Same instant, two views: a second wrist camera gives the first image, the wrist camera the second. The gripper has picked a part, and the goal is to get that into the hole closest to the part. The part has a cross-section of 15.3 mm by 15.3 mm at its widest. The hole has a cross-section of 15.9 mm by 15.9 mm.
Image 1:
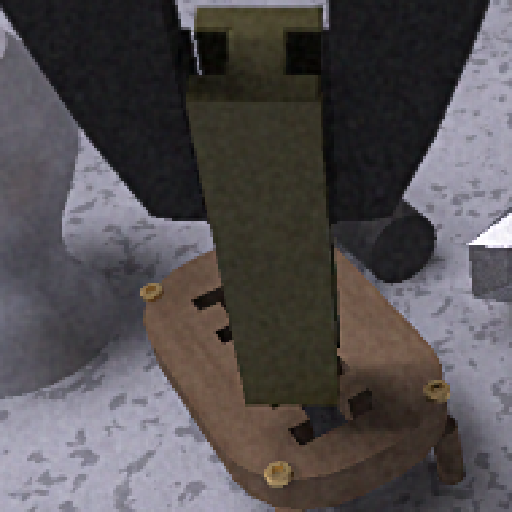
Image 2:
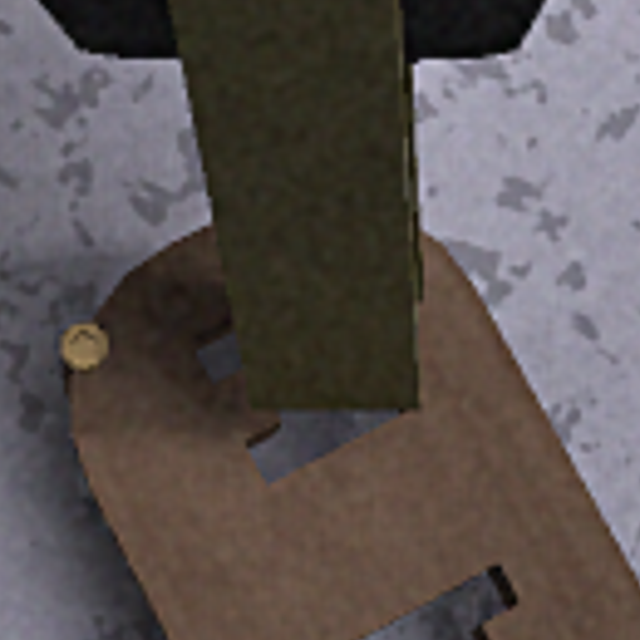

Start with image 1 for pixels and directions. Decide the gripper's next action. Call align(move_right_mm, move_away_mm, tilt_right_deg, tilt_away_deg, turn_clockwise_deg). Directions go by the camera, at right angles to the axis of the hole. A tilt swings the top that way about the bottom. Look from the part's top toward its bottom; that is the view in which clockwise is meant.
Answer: align(3.0, 0.9, -5, 19, -31)
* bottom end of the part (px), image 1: (293, 365)
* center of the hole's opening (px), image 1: (320, 399)
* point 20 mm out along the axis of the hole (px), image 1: (297, 314)
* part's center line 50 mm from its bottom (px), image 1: (271, 182)
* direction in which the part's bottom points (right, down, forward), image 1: [0.00, 0.52, 0.85]
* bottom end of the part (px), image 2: (339, 338)
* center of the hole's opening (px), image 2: (301, 374)
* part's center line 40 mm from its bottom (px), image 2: (308, 85)
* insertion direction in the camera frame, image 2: [-0.16, 0.24, 0.96]
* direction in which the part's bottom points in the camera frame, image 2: [0.00, 0.52, 0.85]
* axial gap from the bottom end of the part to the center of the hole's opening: 10.1 mm
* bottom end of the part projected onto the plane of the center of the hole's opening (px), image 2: (329, 359)
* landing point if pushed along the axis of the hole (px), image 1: (305, 407)
